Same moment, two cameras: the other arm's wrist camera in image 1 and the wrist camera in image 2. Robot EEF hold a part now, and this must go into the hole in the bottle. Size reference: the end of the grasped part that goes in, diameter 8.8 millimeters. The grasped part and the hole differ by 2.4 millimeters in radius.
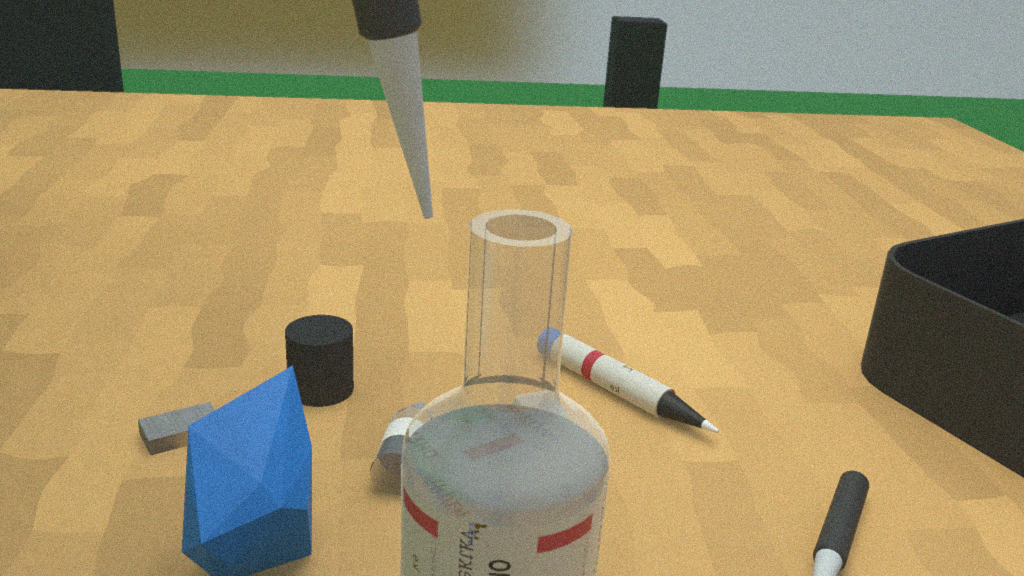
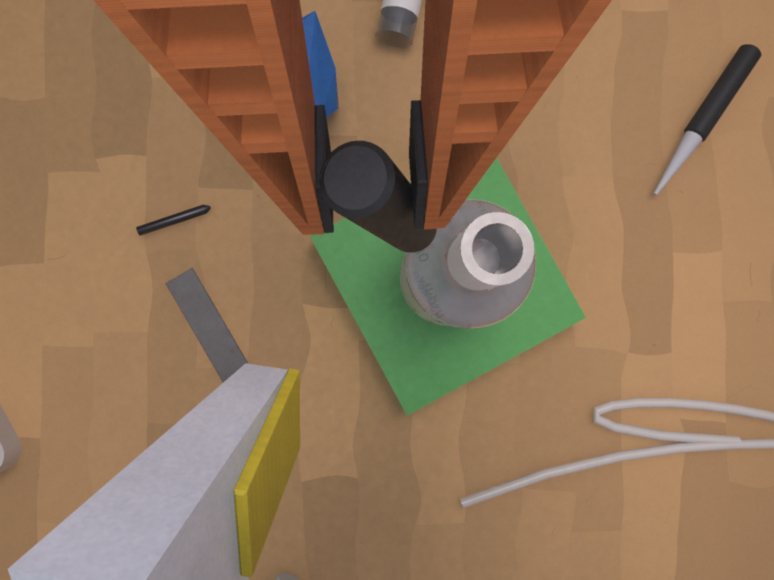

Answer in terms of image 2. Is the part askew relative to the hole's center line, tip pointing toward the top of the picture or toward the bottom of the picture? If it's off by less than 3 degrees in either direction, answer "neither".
neither
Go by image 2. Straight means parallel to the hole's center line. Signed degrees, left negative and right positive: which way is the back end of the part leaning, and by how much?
-11.7°
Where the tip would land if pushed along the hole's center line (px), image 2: (431, 245)
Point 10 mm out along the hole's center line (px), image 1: (524, 176)
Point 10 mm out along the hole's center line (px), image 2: (504, 244)
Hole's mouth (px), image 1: (521, 227)
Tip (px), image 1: (428, 217)
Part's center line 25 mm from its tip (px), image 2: (418, 233)
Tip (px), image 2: (431, 245)
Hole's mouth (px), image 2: (497, 248)
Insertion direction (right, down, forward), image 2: [0.00, 0.04, 1.00]
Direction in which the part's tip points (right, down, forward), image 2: [0.21, 0.05, 0.98]
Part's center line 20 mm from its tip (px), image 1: (407, 113)
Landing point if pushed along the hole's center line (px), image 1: (428, 224)
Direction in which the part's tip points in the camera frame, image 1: [0.14, 0.89, 0.42]
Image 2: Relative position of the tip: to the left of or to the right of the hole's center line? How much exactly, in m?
0.018 m left
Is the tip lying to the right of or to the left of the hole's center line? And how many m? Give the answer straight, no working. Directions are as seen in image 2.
0.018 m left
